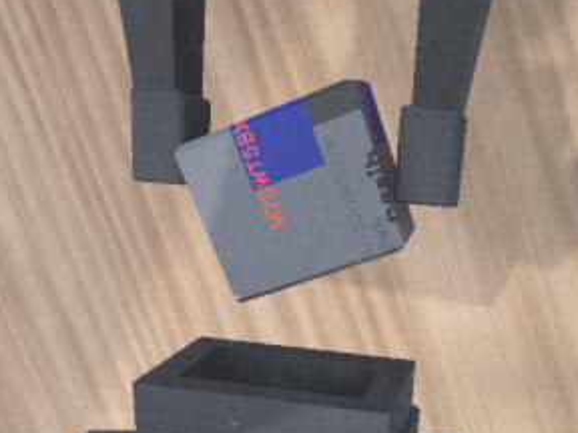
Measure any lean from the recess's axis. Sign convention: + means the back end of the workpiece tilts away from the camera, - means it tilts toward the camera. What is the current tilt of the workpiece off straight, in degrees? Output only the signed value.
+4
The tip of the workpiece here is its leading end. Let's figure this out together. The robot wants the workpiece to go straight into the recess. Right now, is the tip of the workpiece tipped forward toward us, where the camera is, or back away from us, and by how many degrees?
Forward toward us, 4 degrees.
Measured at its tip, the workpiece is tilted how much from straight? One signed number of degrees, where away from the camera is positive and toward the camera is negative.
-4°
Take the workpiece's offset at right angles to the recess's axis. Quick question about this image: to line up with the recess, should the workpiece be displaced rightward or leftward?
It should be displaced leftward.
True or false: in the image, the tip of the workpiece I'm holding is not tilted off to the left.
True
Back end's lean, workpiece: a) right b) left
b
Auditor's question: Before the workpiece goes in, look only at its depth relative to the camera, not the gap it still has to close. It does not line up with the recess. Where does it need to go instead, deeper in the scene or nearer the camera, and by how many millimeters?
Nearer the camera, 5.6 mm
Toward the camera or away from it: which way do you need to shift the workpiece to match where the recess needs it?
Toward
